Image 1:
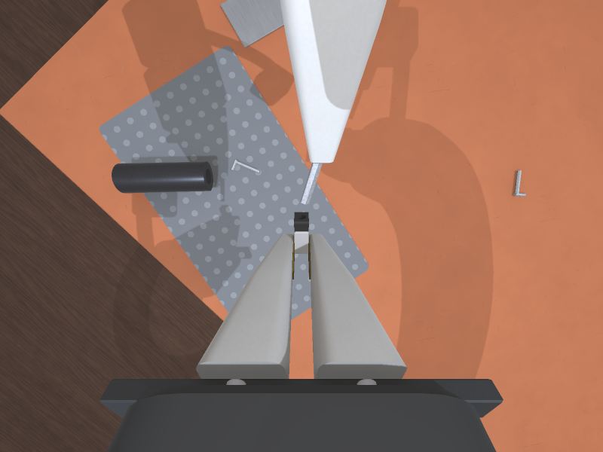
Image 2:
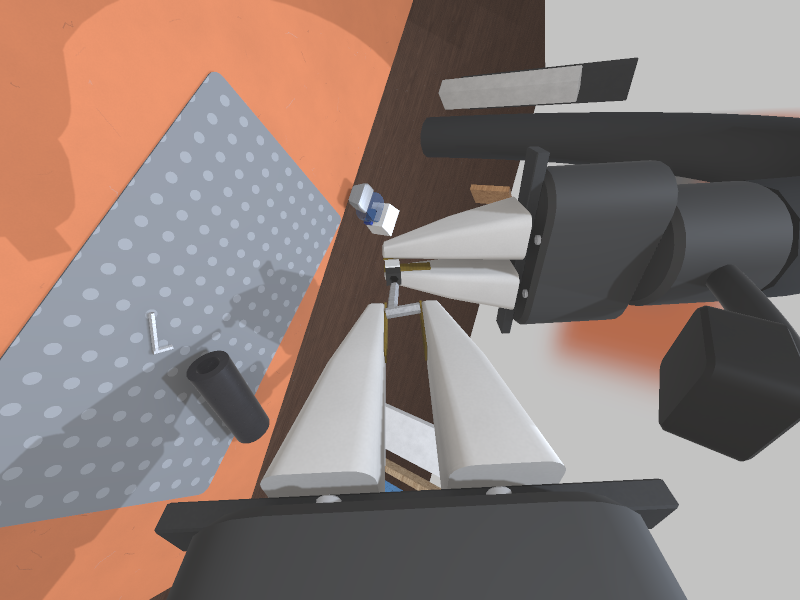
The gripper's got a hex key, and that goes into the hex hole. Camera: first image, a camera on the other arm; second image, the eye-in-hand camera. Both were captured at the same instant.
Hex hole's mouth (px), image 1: (301, 216)
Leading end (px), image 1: (304, 202)
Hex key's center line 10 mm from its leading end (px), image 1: (310, 184)
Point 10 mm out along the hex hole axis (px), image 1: (301, 199)
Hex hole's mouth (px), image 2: (393, 279)
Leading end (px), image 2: (394, 286)
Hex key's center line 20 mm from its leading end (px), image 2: (393, 300)
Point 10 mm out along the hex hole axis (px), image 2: (394, 290)
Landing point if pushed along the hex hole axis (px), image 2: (393, 277)
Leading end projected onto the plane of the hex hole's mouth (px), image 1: (304, 216)
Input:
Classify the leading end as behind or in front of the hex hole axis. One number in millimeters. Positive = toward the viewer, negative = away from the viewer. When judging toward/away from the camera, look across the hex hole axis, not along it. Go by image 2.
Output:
+1
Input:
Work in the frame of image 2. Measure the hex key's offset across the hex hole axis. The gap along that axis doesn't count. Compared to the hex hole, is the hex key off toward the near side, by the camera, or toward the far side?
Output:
Toward the near side, 1 mm.
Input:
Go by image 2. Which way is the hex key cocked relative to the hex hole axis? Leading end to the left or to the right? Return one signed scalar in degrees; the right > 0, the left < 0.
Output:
+3.8
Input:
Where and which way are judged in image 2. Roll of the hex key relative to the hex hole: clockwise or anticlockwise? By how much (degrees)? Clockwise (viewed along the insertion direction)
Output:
Hard to tell from this view: probably between 1.0 degrees anticlockwise and 29.0 degrees anticlockwise. I'd look again from closer, or from another side.
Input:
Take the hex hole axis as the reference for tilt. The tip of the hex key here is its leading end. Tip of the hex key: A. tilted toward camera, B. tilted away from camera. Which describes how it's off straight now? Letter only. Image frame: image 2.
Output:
B
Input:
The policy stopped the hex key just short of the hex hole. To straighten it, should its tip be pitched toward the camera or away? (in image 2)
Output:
Its tip should be pitched toward the camera.
